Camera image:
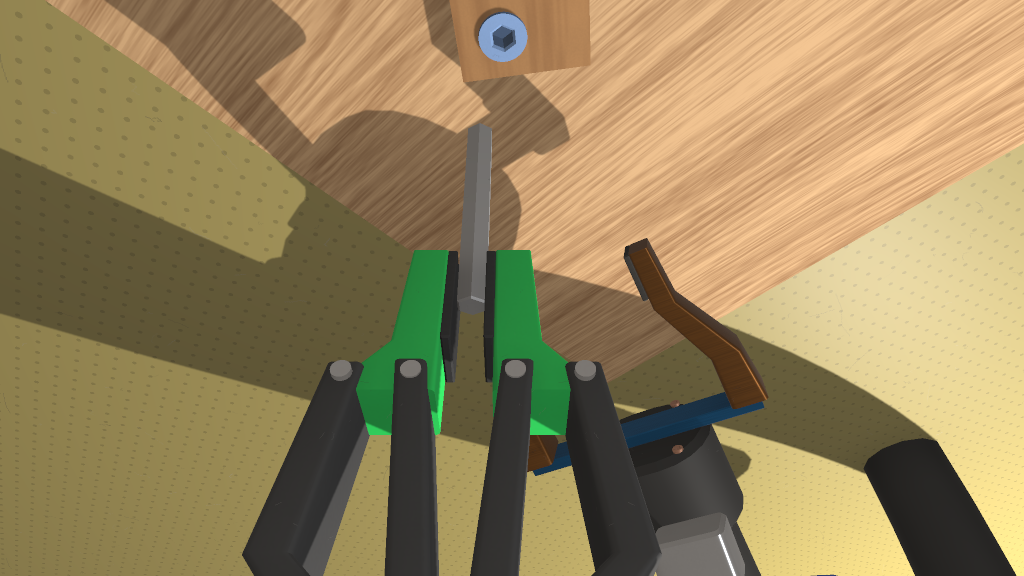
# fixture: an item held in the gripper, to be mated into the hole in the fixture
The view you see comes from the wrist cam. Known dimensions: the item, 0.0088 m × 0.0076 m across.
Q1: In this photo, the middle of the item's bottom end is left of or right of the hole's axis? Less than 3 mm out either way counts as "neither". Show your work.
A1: Leading end at (480, 132), hole at (503, 38)
Gap along the axis ≈ 70.5 mm
Pushed straight in, it lands at (473, 41)
Its miss has a component of 29.9 px left
Scale that way ≈ 2.48 px/mm
Offset = 29.9 / 2.48 = 12.1 mm
=> Left
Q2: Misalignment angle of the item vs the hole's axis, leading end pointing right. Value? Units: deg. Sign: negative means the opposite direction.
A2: 5
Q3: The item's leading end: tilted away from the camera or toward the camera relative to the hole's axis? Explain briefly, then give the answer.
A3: If it were straight, the item would be seen about 31° from end-on
It's seen about 40° from end-on
Its tail end leans 40 - 31 = 9° away from the camera, so its leading end points toward the camera
=> Toward
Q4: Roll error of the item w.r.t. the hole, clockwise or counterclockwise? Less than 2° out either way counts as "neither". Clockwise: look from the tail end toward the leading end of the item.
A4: Clockwise
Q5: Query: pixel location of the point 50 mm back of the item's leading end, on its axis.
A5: (474, 252)
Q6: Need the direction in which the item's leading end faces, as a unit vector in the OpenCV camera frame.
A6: [0.00, -0.81, 0.59]
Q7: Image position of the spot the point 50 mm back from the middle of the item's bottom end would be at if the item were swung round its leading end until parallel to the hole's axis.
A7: (487, 229)
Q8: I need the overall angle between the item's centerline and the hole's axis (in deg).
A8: 11°
